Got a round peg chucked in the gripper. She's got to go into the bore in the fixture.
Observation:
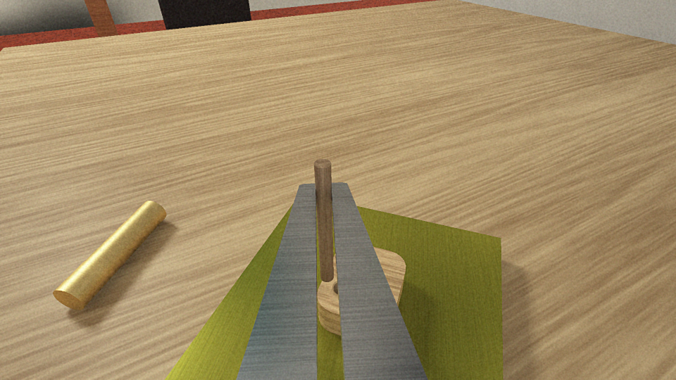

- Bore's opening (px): (341, 287)
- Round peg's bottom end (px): (327, 276)
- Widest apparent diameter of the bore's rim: 17 px
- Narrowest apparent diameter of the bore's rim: 14 px
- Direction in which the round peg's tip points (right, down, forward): [0.01, 0.80, 0.60]
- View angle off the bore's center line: 37°
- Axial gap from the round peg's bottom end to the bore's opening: 6.1 mm
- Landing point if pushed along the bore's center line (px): (327, 284)
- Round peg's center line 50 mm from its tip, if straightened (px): (324, 197)
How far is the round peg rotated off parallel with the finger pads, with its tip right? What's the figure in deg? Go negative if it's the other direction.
0
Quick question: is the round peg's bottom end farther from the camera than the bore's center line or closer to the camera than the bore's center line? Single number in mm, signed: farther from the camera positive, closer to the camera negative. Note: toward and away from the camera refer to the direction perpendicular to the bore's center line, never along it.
1.9
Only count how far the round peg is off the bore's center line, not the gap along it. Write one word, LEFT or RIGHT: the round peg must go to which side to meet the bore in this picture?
RIGHT
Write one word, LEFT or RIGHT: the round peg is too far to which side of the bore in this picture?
LEFT
